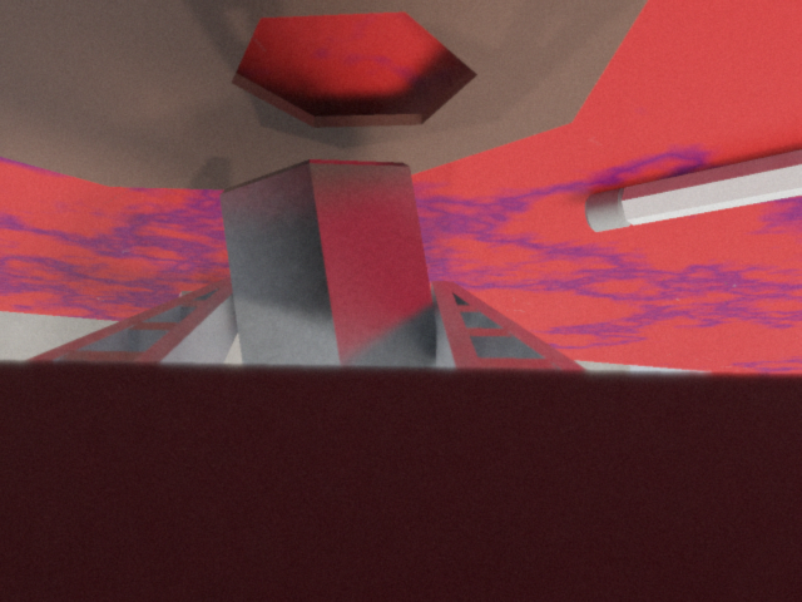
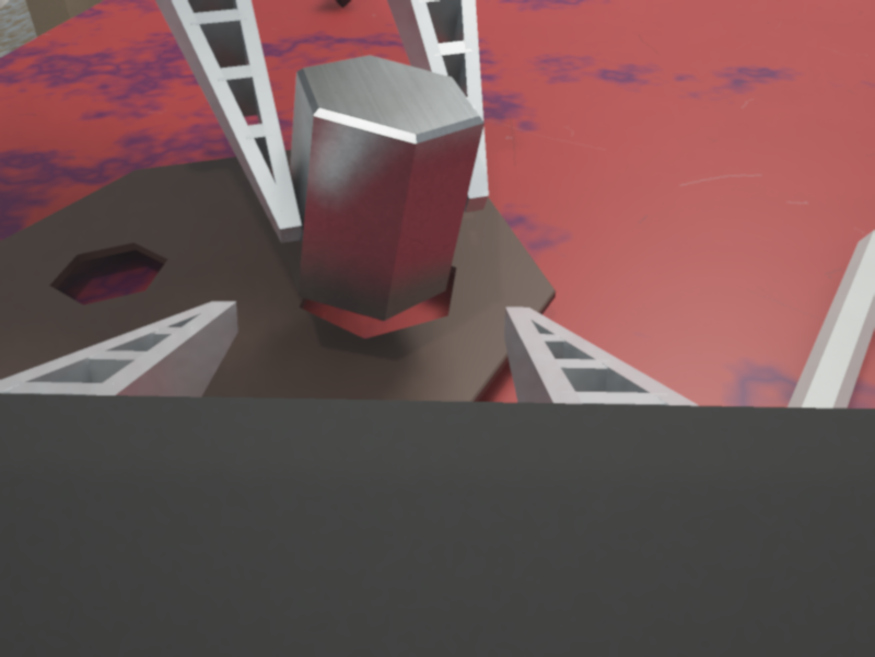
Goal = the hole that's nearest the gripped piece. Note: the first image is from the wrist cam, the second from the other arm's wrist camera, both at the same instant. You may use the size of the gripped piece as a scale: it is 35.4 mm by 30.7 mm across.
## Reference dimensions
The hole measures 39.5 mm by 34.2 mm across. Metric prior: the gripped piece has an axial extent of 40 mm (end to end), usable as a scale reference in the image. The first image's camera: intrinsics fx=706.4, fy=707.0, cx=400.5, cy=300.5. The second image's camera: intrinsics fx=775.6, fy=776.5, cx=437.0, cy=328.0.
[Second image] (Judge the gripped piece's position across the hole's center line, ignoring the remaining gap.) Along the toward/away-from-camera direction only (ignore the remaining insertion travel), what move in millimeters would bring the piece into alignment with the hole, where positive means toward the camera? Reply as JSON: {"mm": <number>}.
{"mm": -14}
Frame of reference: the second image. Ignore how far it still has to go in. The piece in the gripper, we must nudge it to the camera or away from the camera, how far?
Away from the camera, 14 mm.
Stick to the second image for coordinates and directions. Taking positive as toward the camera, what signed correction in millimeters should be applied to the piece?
-14 mm
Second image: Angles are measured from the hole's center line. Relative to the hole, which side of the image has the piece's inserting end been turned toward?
Left
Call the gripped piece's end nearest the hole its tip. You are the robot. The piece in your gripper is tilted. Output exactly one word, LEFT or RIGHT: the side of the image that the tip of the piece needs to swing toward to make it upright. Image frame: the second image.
RIGHT
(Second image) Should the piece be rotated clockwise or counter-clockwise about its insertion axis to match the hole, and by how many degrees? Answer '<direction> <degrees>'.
clockwise 24
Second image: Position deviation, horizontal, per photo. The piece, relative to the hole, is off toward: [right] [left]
Left
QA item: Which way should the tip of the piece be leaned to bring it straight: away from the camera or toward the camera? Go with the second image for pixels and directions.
The tip should be leaned 3° toward the camera.
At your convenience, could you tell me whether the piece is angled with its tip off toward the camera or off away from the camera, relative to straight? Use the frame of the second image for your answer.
Away
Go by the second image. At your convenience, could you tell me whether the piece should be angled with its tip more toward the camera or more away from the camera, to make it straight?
Toward
